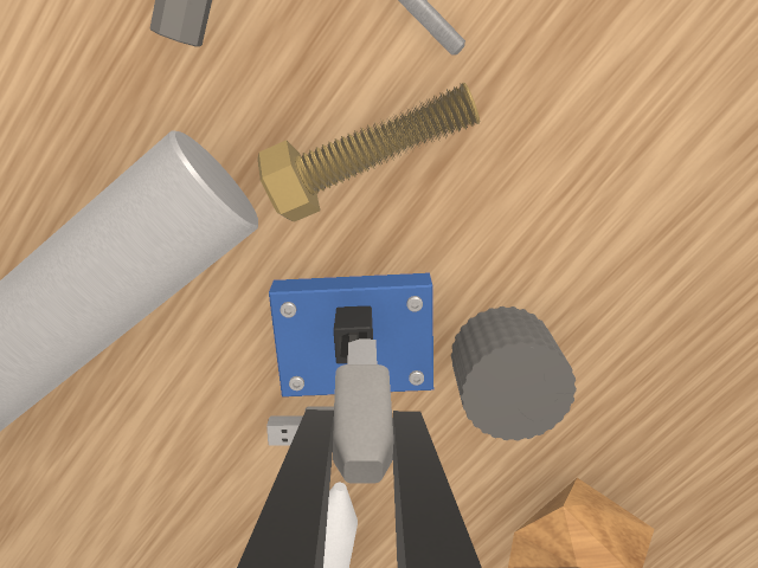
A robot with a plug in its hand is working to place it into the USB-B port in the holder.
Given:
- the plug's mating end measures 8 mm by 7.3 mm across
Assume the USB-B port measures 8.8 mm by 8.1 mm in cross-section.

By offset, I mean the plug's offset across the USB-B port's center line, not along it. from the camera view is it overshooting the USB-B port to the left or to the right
to the right

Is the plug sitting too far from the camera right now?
No

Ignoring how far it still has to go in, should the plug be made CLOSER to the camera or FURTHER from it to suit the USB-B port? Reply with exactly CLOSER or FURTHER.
FURTHER

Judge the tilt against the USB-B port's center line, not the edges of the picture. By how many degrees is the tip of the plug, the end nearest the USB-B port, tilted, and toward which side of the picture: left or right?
1.7° to the left

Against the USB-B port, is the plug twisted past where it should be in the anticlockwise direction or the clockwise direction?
clockwise

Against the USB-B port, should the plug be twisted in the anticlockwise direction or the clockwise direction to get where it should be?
anticlockwise

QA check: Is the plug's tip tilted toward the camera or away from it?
The tip is tilted 10.2° toward the camera.
